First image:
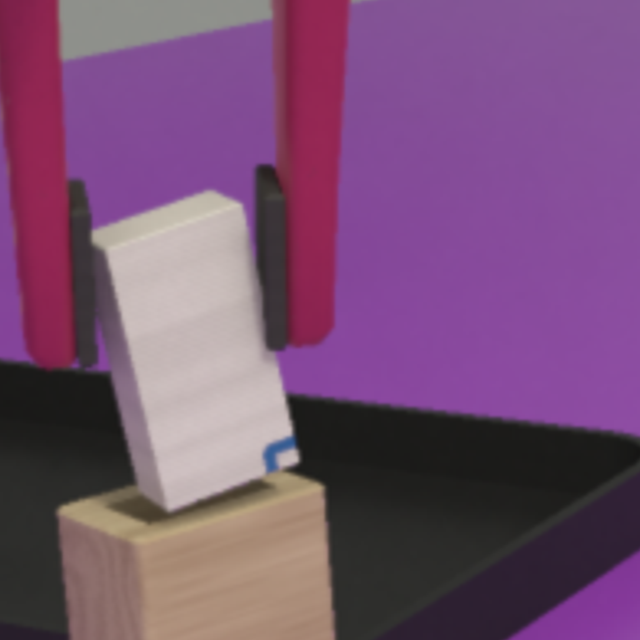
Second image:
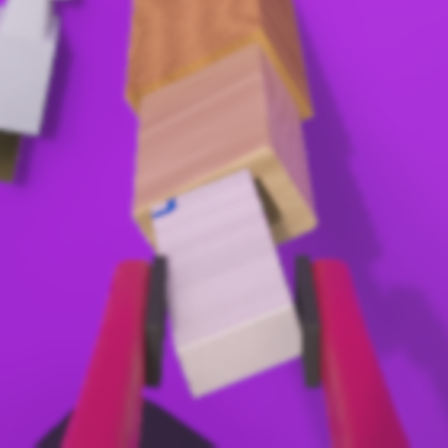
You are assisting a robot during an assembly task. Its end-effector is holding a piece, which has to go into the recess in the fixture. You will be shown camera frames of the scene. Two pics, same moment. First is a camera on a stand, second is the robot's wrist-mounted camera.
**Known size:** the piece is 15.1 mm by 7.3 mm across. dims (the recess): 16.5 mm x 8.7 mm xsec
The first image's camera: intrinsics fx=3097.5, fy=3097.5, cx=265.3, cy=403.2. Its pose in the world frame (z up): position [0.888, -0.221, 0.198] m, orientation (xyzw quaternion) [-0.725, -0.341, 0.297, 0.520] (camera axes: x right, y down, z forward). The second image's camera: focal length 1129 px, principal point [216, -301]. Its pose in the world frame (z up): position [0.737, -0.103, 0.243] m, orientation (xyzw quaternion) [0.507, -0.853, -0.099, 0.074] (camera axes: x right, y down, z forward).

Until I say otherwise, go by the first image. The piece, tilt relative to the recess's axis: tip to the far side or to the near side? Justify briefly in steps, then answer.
If it were straight, the piece would be seen about 72° from end-on
It's seen about 68° from end-on
Its back end leans 72 - 68 = 4° to the near side, so its tip points to the far side
So: far side
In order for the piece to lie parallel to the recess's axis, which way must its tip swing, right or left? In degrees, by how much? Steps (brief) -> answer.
Tip at [219, 478]
20 mm back along its center line: [178, 298]
If it were straight, that would be at [203, 290]
The difference has a component of 26.3 px left
At about 9.91 px/mm, that's 26.3 / 9.91 = 2.7 mm
Its back end leans asin(2.7 / 20) = 8° that way, so its tip points right
So: left, 8 degrees
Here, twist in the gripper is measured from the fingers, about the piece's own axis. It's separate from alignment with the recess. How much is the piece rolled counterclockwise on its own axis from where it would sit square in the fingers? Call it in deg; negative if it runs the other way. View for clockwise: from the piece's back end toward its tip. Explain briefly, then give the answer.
Across its tip, its midline runs from [154, 503] to [283, 453]
Square in the fingers, that would run from [148, 496] to [290, 460]
So it's rolled about 18° counterclockwise
So: 18
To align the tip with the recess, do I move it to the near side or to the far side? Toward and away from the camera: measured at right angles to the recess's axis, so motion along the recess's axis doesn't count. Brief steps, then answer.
The first image: tip at [219, 478], recess at [190, 496]
The second image: tip at [206, 207], recess at [224, 221]
Let g be the gap along the axis, d the offset away from the first image's camera, and s the offset to the right in the first image
s ≈ 3.2 mm
In the first image it looks 1.6 mm out along the axis: 0.95 g + 0.31 d = 1.6
In the second image it looks -1.9 mm out along the axis: 0.63 g + 0.77 d - 0.1 s = -1.9
Solving: g = 3.2 mm, d = -4.7 mm
So: far side
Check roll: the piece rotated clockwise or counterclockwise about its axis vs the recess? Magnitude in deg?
clockwise, 11 degrees
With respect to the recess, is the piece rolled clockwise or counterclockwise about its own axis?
clockwise
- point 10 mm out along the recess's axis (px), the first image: [182, 404]
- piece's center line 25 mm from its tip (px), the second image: [237, 330]
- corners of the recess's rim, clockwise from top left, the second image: [162, 222], [259, 176], [286, 219], [190, 265]
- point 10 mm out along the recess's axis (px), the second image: [227, 269]
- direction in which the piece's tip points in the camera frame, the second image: [-0.16, -0.18, 0.97]
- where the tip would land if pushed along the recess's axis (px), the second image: [206, 193]
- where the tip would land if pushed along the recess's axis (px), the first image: [222, 507]
